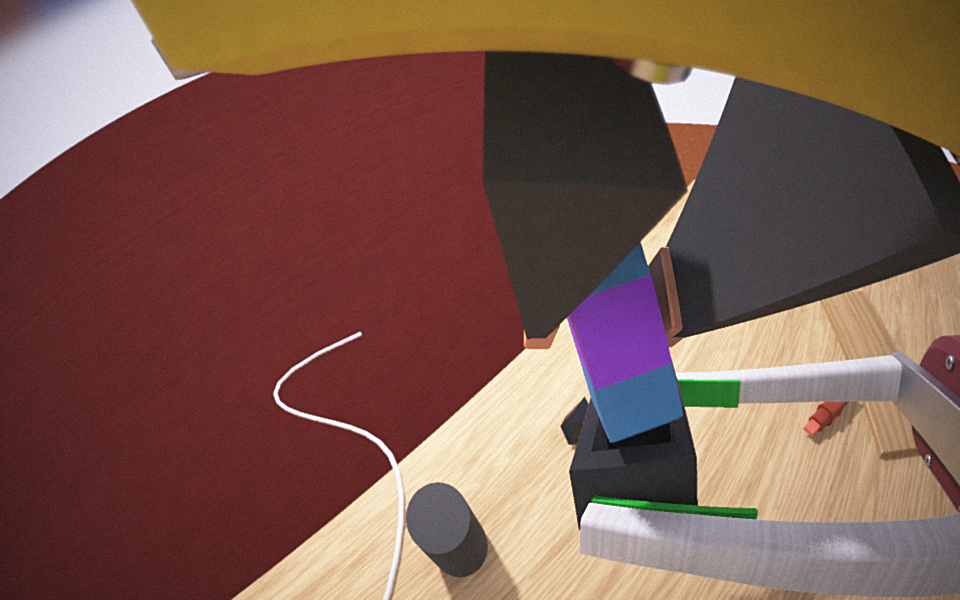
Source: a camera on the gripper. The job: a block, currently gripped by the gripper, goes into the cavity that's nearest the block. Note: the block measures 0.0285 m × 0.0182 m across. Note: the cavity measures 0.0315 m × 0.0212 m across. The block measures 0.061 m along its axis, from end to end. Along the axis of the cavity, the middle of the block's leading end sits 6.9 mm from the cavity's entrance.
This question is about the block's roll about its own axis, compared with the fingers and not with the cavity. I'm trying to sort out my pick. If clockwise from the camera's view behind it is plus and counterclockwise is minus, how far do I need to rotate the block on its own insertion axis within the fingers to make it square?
-3°
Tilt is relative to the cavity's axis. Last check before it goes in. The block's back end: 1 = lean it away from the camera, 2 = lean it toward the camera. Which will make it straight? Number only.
1
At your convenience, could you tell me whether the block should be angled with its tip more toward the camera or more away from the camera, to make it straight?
Toward
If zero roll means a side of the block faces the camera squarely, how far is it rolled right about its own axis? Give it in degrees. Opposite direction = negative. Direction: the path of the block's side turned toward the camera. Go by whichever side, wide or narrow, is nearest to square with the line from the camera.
9
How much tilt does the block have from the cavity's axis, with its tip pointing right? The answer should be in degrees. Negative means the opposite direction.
6
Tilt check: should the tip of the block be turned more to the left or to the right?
left
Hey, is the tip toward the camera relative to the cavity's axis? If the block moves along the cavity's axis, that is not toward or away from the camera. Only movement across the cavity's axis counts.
yes
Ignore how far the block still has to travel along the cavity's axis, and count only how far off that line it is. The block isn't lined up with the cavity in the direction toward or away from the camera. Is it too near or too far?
Too near
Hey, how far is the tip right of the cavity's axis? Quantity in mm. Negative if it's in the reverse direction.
0.1
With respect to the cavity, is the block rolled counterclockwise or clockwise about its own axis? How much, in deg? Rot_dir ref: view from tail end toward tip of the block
counterclockwise, 15°
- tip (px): (632, 408)
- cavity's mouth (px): (633, 420)
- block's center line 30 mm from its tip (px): (603, 300)
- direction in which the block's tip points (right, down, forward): [0.33, 0.93, 0.13]
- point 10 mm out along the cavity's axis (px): (629, 387)
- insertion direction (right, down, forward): [0.22, 0.97, 0.09]
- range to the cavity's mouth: 12.3 cm
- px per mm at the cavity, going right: 3.5
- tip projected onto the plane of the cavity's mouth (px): (635, 431)
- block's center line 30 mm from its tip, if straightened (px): (614, 295)
